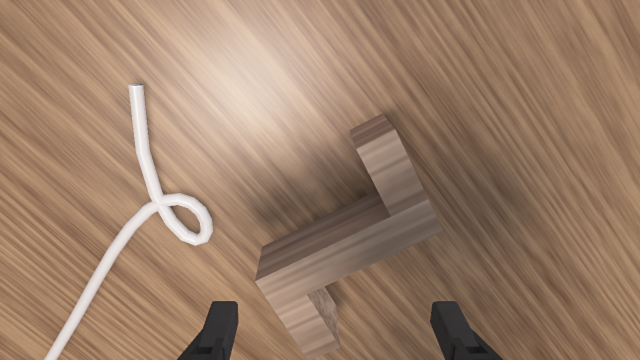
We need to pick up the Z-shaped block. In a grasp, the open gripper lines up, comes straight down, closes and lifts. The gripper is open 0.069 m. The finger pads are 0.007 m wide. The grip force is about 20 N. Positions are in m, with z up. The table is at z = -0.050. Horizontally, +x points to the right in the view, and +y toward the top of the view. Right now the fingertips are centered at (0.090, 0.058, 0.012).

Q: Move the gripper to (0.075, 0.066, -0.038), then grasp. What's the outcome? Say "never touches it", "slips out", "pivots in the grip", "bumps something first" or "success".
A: bumps something first

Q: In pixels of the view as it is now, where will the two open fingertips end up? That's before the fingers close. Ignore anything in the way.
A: (220, 228) and (370, 229)
